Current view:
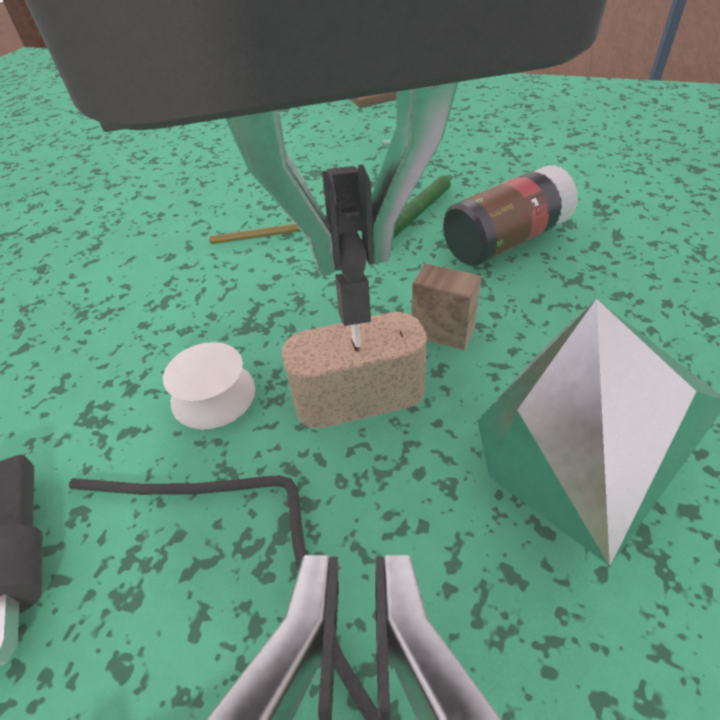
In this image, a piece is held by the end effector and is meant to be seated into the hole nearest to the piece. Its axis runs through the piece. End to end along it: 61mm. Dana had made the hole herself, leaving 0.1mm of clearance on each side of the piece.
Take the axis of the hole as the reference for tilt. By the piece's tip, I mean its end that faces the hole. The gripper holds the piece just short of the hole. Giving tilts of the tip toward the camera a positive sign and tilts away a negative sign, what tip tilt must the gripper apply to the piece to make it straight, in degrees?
-15.5°
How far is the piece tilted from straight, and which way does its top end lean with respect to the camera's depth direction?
15.5 degrees, top end away from the camera
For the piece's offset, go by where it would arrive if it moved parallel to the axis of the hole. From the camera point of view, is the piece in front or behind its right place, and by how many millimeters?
In front, 2.5 mm
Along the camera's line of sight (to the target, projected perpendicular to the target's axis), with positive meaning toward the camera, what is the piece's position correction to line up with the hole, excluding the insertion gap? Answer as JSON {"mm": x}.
{"mm": -2.5}
